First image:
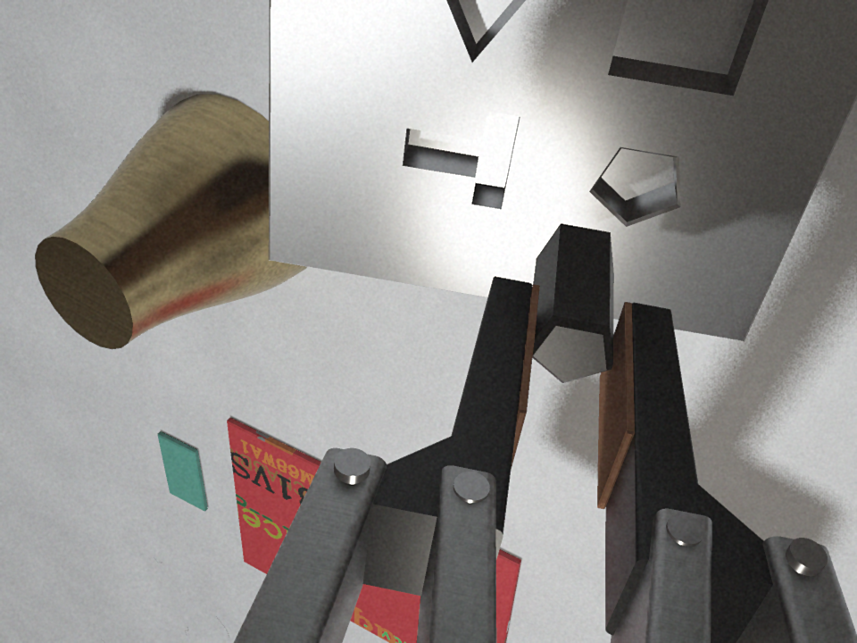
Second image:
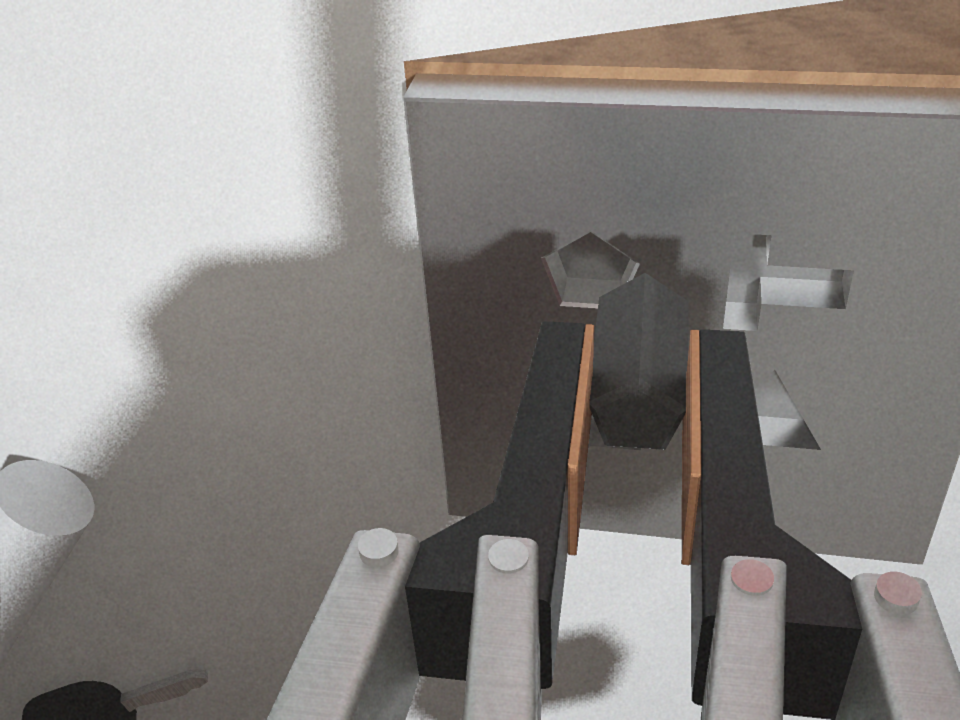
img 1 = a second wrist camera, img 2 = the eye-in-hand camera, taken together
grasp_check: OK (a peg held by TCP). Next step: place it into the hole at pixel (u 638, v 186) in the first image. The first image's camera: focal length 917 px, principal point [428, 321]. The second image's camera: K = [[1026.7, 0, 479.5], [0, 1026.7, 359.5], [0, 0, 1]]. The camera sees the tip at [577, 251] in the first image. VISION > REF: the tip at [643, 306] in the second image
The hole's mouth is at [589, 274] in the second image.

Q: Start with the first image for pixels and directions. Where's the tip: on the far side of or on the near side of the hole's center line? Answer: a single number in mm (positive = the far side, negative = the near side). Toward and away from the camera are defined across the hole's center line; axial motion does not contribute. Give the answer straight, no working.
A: 2.6

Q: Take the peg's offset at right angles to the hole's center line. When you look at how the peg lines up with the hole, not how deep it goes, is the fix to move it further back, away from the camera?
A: No

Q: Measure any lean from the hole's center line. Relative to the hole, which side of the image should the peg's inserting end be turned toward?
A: Left

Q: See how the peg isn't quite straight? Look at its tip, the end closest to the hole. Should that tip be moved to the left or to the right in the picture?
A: Left

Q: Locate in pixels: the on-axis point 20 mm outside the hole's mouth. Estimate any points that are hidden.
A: [644, 245]

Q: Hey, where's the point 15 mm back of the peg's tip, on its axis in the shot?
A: [575, 301]

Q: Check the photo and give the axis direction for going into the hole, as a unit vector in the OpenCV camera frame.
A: [0.12, -0.64, 0.76]

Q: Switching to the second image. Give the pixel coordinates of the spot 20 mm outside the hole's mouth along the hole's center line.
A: [577, 340]

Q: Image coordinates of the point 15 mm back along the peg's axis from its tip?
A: [639, 363]

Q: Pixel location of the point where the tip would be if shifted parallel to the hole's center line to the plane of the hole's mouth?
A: [649, 251]

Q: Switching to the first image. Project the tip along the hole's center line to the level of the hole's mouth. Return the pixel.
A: [577, 202]

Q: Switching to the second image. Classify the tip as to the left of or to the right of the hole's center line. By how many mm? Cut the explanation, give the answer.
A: 10.1 mm right

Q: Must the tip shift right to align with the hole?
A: No

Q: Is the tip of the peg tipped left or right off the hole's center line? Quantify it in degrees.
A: 2° left

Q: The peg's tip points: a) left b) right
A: a
